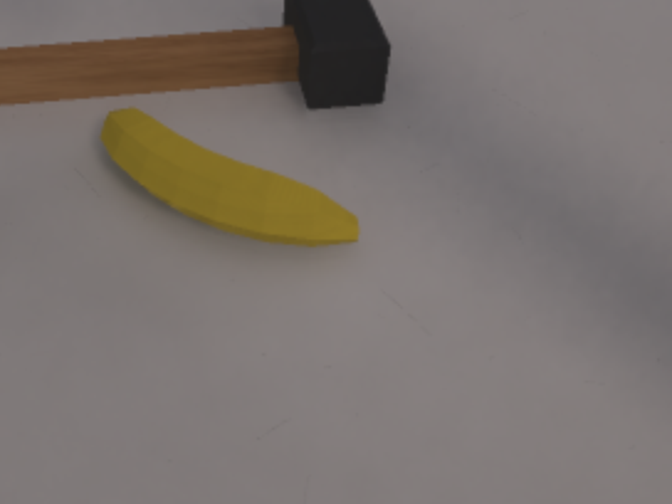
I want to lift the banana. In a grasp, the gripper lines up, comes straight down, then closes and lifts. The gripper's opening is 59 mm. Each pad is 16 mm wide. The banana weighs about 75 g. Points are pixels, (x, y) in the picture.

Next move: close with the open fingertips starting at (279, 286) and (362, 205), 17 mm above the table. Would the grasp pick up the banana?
No
